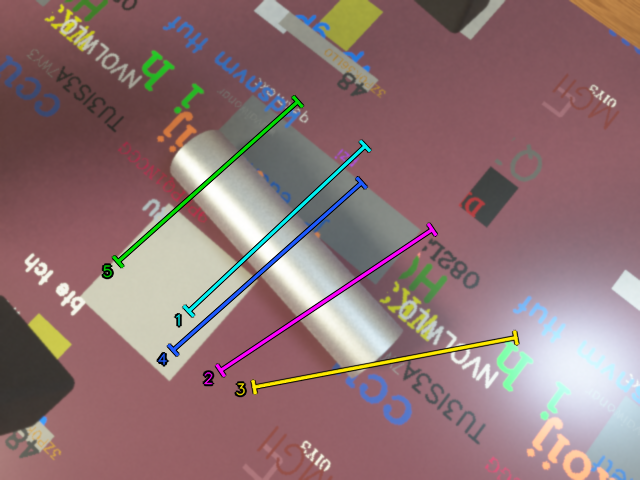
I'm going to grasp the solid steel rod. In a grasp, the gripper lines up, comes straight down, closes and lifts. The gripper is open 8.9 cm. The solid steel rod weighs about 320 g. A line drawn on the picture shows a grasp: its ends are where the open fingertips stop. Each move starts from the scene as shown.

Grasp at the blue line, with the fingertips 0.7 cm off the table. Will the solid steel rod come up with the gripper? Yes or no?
Yes

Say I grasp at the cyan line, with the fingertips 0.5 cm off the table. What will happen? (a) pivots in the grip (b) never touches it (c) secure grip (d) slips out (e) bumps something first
c

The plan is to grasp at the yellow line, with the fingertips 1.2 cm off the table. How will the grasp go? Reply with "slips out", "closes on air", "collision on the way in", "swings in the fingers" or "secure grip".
slips out
